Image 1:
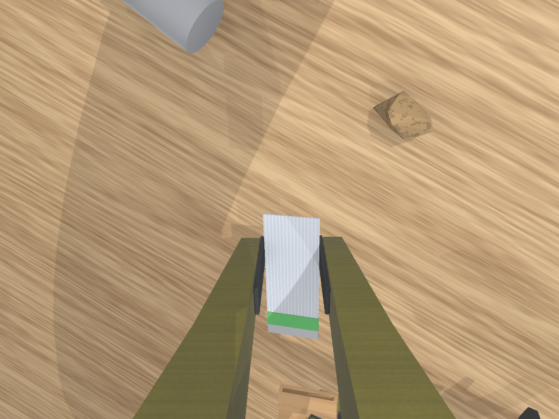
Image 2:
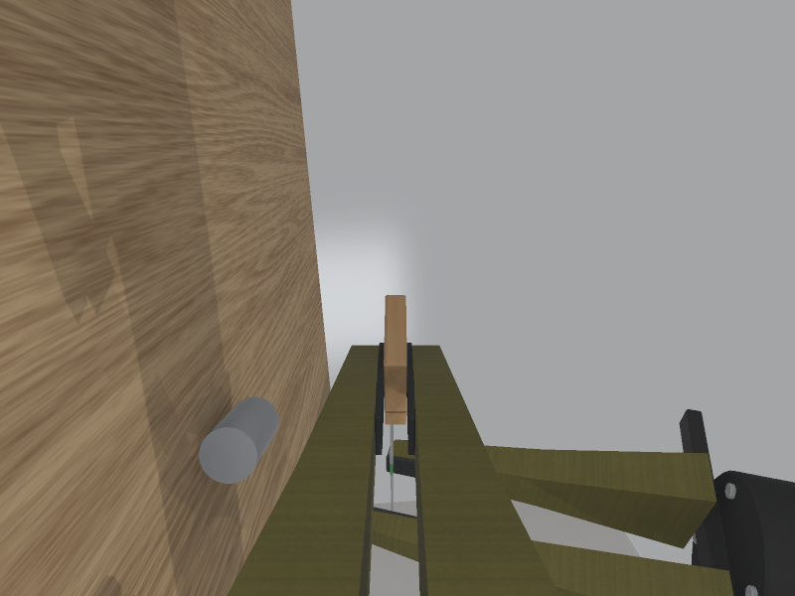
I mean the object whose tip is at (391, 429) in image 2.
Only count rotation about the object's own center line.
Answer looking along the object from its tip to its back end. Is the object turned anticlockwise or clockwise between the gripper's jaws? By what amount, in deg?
13 deg anticlockwise
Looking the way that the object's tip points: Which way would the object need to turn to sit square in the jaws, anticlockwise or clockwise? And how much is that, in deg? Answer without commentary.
13 deg anticlockwise
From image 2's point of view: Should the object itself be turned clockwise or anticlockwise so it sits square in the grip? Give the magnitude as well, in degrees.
13 deg clockwise
